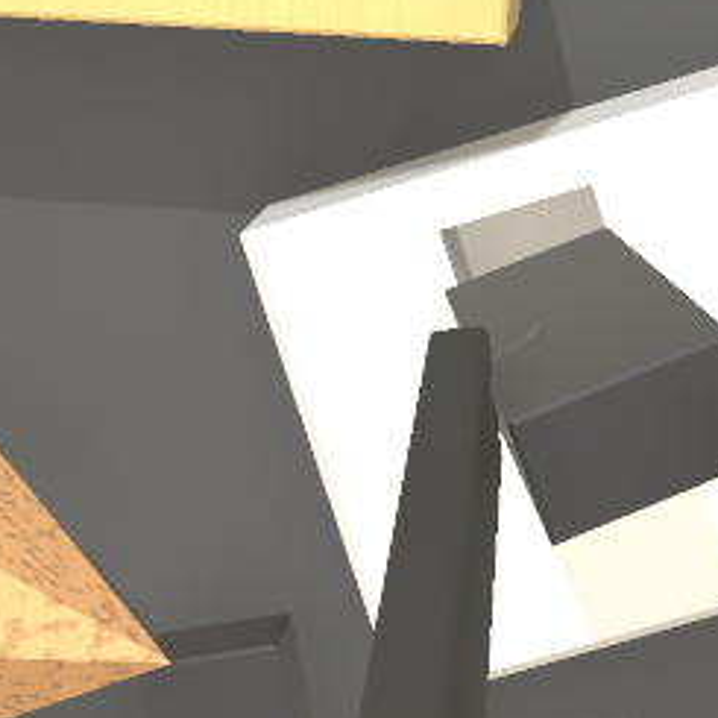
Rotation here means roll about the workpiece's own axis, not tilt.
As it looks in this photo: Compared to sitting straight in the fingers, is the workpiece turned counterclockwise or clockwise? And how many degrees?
counterclockwise, 14.5°

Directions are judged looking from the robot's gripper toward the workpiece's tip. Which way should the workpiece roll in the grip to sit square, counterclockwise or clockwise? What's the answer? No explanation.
clockwise

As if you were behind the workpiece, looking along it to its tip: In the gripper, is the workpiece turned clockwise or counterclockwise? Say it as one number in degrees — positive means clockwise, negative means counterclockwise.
-14.5
